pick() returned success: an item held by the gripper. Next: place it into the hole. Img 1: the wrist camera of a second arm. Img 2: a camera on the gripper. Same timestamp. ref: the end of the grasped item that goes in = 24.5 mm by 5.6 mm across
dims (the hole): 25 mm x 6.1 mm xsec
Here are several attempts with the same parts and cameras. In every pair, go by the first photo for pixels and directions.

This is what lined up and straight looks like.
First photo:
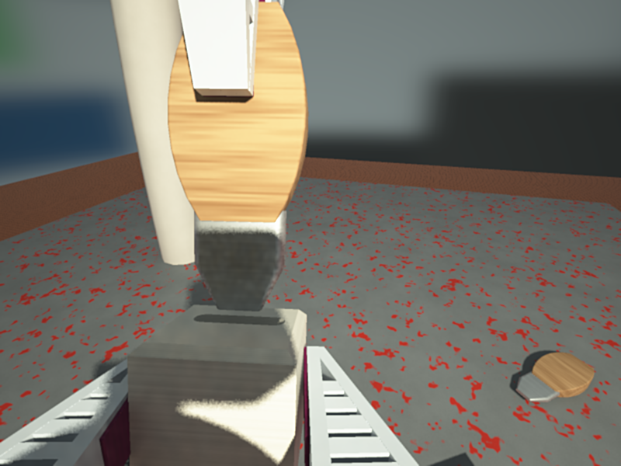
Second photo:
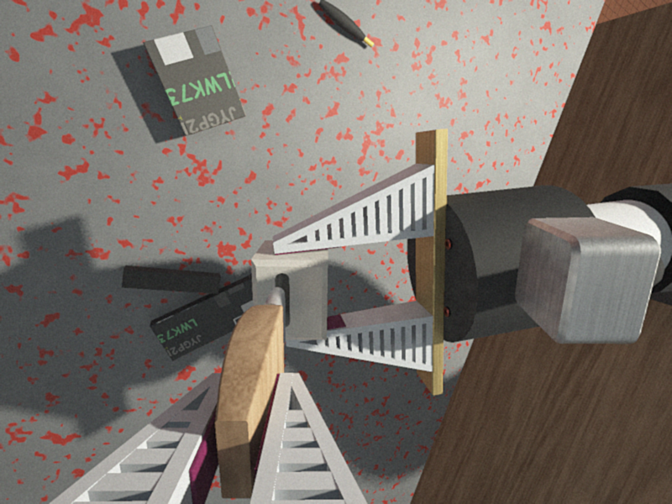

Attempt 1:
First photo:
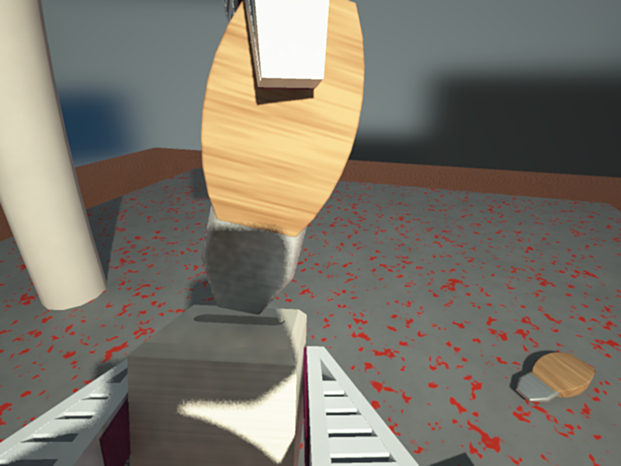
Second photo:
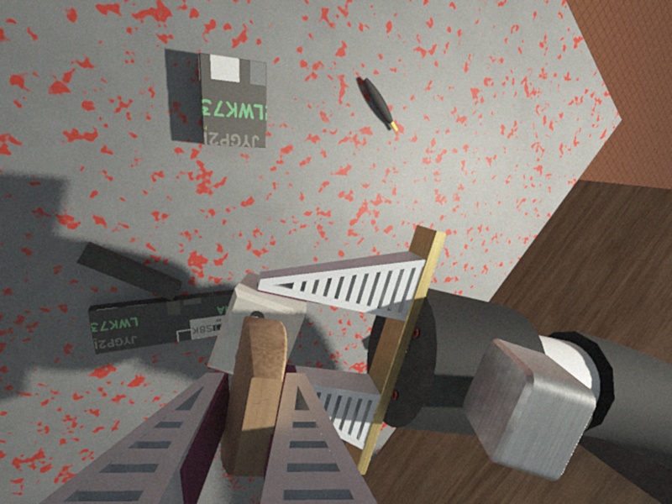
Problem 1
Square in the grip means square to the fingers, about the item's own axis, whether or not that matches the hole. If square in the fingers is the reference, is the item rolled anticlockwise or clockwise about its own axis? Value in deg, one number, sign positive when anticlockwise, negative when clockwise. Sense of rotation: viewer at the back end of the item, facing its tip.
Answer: -9.6

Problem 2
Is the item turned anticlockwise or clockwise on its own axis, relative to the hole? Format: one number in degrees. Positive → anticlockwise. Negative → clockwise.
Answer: 9.2

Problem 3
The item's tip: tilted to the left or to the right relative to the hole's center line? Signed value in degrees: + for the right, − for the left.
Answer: -11.0

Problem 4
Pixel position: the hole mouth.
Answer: [239, 319]

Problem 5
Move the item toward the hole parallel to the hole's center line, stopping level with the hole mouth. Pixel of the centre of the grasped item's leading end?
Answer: [238, 319]

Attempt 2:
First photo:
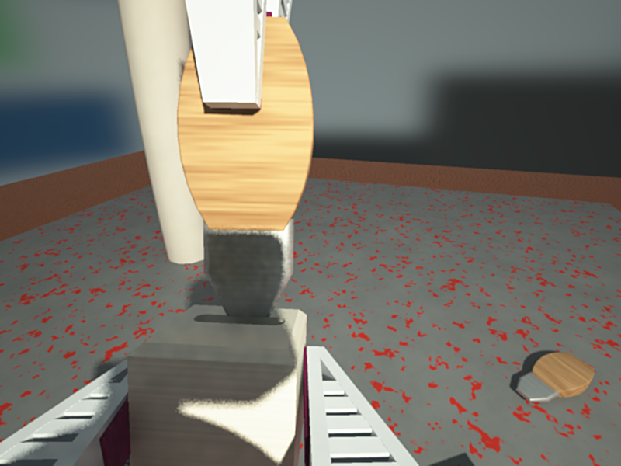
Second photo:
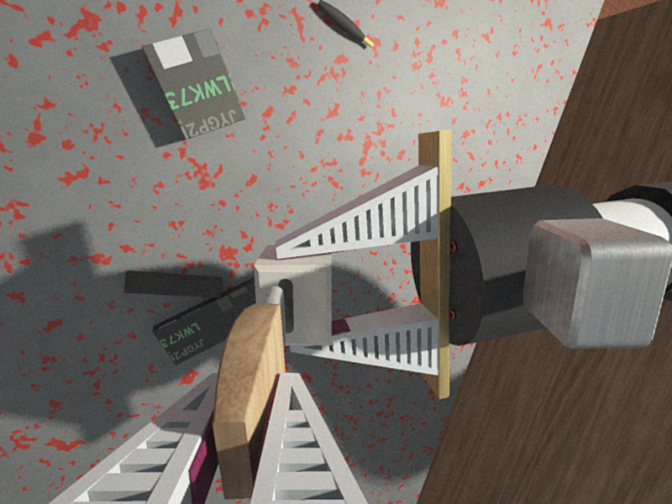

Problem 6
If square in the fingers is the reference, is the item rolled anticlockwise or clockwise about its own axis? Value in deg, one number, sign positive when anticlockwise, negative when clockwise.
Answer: 2.8

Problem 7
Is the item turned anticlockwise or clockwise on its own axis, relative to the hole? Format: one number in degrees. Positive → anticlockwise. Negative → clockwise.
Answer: 2.0

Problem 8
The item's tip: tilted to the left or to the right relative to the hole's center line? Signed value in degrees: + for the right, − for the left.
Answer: 0.6

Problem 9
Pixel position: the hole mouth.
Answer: [239, 319]

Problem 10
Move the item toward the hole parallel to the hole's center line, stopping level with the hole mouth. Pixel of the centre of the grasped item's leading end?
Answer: [248, 317]
